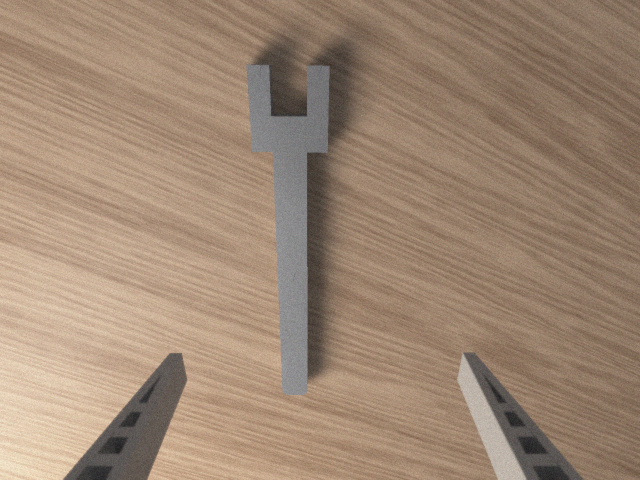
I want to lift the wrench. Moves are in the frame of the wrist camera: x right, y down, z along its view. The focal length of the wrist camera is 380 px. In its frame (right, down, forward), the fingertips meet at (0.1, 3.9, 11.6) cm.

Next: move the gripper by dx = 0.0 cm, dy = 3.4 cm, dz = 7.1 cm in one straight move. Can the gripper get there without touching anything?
Yes.

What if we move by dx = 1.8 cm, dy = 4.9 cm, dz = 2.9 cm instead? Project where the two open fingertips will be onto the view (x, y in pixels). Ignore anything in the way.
(259, 468) and (479, 468)

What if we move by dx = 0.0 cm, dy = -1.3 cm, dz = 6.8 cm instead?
(234, 292) and (408, 292)

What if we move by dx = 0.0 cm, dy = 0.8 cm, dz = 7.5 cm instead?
(237, 333) and (405, 332)
